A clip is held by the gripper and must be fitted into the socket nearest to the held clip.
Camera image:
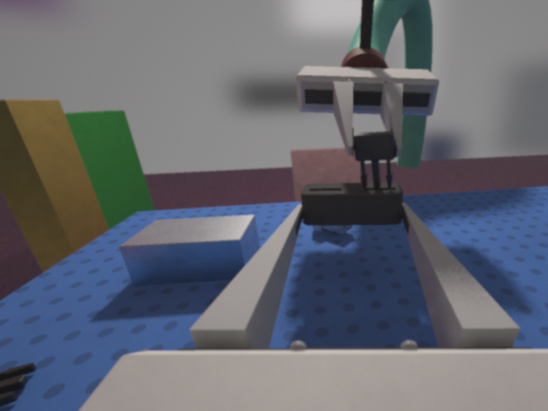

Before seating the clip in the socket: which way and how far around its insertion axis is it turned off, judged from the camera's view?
clockwise 16°
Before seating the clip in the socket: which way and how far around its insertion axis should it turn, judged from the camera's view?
counterclockwise 16°
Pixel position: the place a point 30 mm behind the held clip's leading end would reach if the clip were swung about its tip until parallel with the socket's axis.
(378, 141)
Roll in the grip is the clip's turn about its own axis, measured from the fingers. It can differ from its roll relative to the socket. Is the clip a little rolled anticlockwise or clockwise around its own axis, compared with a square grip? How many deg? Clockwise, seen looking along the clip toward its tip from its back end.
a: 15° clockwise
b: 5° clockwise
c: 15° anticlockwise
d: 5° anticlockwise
a
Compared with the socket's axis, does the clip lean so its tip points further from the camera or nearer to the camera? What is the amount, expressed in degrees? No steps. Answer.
Further, 10°
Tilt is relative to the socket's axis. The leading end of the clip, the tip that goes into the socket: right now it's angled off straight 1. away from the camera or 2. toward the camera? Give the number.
1
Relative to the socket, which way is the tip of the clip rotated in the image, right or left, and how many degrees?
Right, 6 degrees
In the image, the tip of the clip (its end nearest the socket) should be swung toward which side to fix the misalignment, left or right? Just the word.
left
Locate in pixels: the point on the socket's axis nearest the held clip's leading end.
(379, 186)
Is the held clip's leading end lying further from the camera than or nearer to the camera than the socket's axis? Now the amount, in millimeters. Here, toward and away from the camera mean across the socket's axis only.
Hard to tell from this view: probably between 3.0 mm nearer and 7.0 mm further. A closer look or another angle would help.
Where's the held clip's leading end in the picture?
(377, 186)
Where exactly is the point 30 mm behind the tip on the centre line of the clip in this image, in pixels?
(373, 143)
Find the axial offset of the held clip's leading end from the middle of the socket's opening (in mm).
1.8 mm
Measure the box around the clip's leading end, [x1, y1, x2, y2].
[362, 185, 392, 188]
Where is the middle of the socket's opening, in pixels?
(379, 188)
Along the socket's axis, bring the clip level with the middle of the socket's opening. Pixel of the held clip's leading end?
(377, 189)
